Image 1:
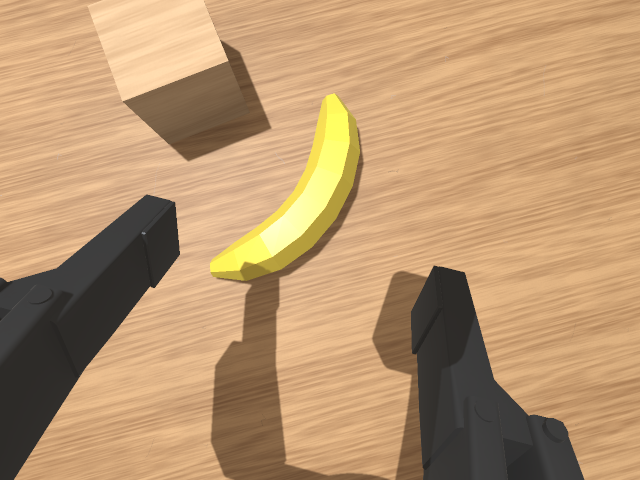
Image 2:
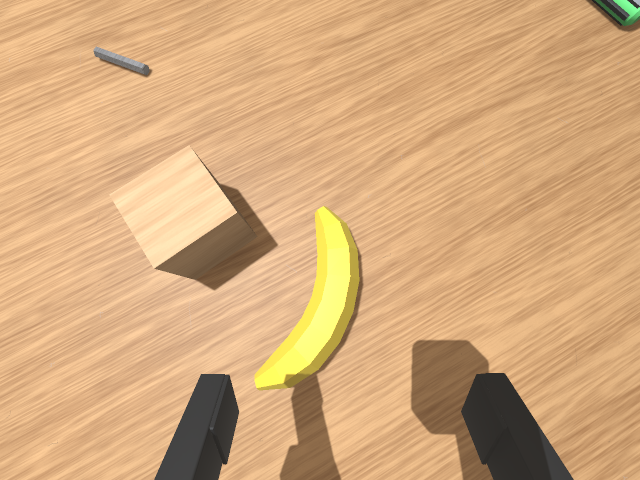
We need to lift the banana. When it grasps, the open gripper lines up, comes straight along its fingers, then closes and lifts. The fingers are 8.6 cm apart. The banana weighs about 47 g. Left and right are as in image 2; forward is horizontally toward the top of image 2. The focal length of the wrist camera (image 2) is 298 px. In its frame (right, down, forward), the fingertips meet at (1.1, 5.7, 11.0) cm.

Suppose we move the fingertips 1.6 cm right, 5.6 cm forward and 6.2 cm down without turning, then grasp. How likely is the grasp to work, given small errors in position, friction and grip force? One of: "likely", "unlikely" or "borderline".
borderline

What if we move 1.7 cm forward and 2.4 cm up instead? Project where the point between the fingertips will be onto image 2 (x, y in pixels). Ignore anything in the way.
(356, 353)

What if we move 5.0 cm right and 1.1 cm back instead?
(492, 427)

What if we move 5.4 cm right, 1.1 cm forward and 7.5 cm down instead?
(426, 343)
